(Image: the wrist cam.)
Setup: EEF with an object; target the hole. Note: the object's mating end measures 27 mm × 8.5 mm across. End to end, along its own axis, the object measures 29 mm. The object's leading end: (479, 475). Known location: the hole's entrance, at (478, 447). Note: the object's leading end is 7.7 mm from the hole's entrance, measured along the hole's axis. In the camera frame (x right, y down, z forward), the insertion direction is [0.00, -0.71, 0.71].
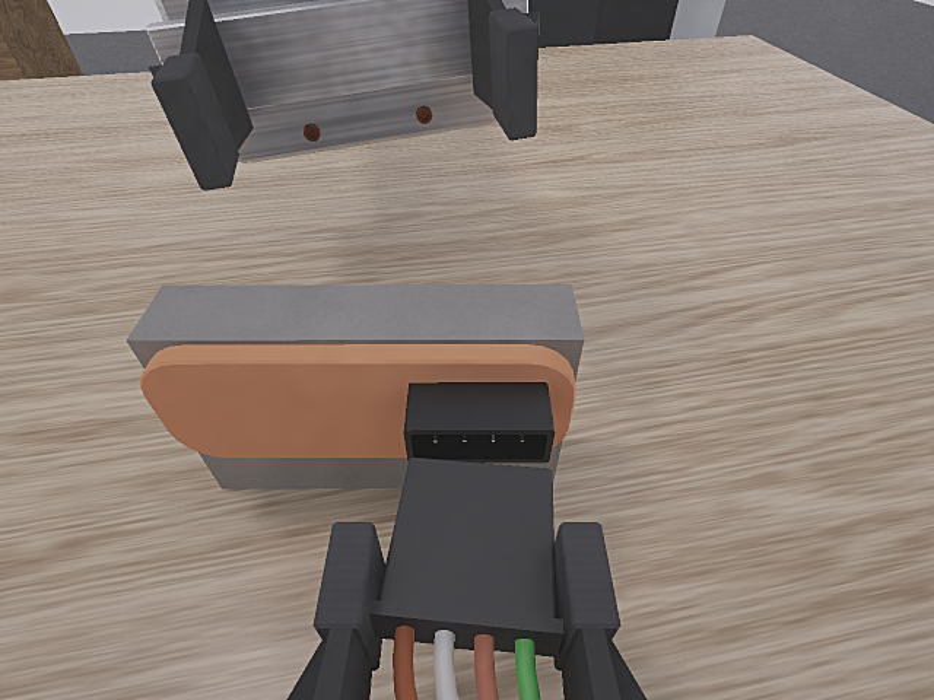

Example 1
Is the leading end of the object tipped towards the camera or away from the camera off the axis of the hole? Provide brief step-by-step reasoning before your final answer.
Leading end at (479, 475)
20 mm back along its center line: (470, 577)
If it were straight, that would be at (481, 581)
The difference has a component of 3.8 px towards the camera
At about 2.4 px/mm, that's 3.8 / 2.4 = 1.6 mm
Its back end leans asin(1.6 / 20) = 5° that way, so its leading end points away from the camera
So: Away

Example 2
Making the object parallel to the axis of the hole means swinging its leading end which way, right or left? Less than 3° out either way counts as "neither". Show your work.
Leading end at (479, 475)
20 mm back along its center line: (470, 577)
If it were straight, that would be at (481, 581)
The difference has a component of 11.6 px left
At about 6.09 px/mm, that's 11.6 / 6.09 = 1.9 mm
Its back end leans asin(1.9 / 20) = 5° that way, so its leading end points right
So: Left

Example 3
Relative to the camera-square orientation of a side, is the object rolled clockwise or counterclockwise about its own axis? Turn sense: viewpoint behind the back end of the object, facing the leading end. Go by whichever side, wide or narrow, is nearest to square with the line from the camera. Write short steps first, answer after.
Across its leading end, its midline runs from (410, 469) to (550, 481)
Square to the camera, that would run from (410, 468) to (550, 483)
So it's rolled about 2° counterclockwise
So: Counterclockwise

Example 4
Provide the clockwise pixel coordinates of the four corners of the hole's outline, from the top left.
(410, 434), (548, 434), (543, 459), (413, 459)

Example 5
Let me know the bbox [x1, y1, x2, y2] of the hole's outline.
[410, 434, 548, 459]

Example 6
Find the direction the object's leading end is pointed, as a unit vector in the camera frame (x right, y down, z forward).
[0.10, -0.65, 0.75]

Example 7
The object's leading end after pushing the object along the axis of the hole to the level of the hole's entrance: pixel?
(479, 442)

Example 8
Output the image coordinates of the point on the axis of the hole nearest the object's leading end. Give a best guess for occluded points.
(479, 480)
